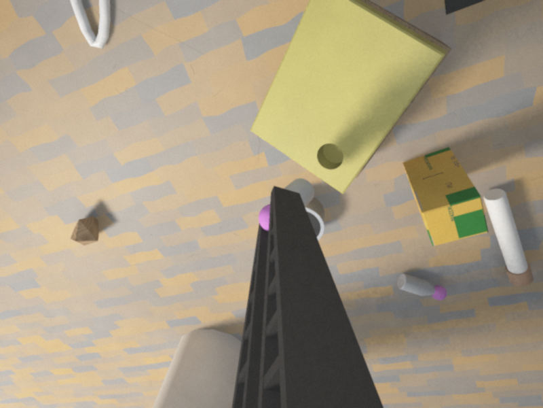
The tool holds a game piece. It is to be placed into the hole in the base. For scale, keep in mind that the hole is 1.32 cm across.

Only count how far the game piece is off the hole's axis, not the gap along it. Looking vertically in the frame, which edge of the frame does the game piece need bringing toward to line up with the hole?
The top edge
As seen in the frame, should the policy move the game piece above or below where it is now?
Above
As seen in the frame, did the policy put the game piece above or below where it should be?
Below
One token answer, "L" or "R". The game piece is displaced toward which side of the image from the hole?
L
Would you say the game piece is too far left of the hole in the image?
Yes
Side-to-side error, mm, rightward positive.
-6.2 mm
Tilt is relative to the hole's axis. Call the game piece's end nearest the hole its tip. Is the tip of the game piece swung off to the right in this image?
Yes.
